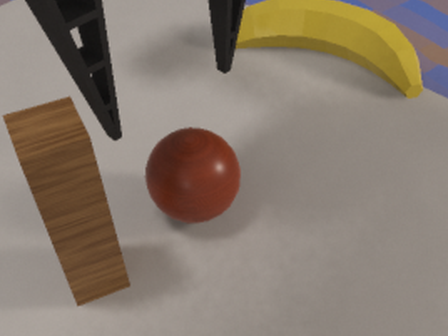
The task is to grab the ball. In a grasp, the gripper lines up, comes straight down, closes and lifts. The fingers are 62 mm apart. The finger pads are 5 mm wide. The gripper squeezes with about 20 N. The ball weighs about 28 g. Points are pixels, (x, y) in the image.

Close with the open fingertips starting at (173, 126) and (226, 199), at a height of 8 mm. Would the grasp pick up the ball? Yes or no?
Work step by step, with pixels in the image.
Way in: a finger hits the ball at (219, 152).
Answer: No
